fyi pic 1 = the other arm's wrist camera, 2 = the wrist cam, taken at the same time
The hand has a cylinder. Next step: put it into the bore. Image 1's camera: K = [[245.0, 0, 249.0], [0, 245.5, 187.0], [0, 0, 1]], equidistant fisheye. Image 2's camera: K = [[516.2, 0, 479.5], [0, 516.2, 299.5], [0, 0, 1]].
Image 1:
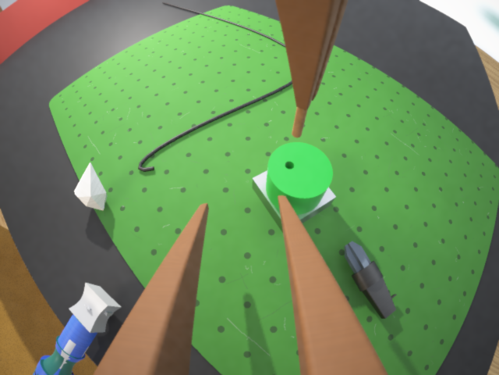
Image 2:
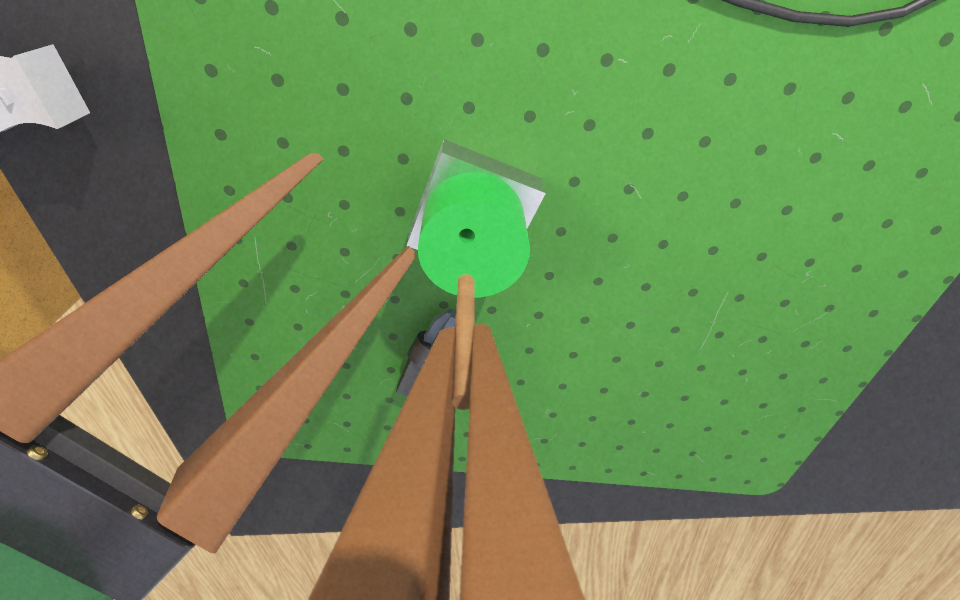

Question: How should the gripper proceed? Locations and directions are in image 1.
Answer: It's lined up and straight, so push it straight in.
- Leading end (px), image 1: (296, 133)
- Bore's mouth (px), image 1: (289, 165)
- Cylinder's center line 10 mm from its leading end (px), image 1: (299, 120)
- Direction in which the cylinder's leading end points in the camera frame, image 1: [0.01, 0.47, 0.88]
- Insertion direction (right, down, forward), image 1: [0.00, 0.48, 0.88]
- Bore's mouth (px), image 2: (466, 235)
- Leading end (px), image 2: (466, 281)
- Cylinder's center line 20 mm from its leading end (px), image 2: (465, 322)
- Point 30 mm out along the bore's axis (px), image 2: (465, 284)
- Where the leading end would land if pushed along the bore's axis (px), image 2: (467, 235)
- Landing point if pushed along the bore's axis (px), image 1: (289, 165)
